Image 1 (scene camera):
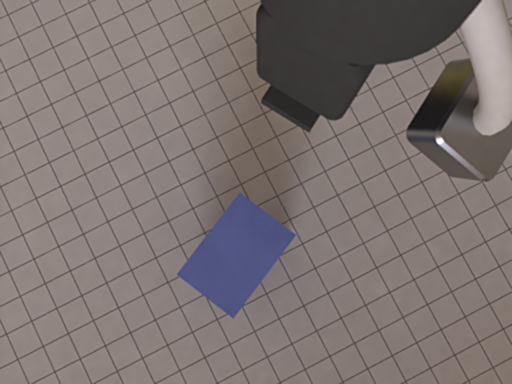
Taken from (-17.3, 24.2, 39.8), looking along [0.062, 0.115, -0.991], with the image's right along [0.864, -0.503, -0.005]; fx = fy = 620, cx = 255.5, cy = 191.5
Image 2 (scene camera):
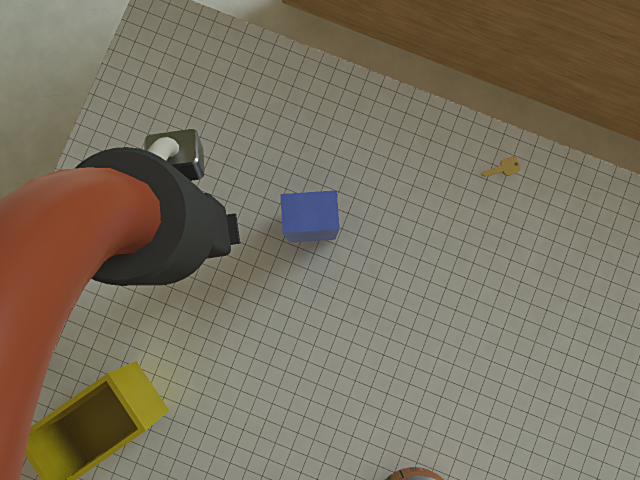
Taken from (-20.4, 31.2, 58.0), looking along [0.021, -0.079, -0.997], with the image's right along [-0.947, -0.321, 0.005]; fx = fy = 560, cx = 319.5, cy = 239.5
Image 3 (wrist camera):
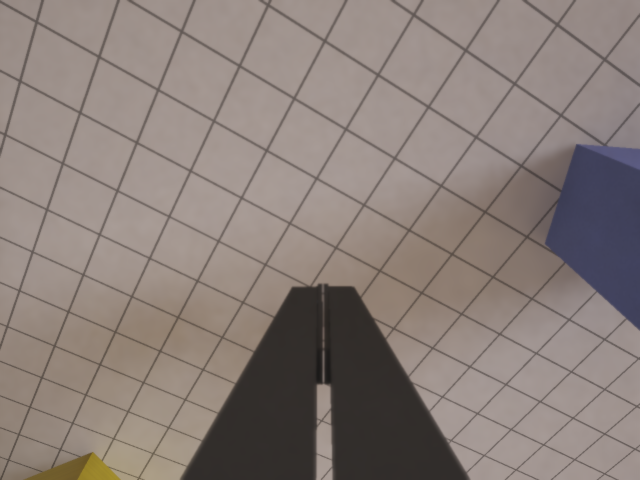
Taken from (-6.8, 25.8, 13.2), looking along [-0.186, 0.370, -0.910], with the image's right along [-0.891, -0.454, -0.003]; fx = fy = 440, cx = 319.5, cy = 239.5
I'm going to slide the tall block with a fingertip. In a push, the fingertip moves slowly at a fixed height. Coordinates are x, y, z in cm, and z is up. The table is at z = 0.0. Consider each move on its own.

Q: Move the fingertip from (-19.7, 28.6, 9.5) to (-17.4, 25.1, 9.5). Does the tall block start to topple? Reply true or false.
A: true

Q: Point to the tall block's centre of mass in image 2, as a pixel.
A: (310, 219)

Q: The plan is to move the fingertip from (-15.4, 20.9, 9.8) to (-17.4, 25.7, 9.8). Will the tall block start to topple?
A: Yes.
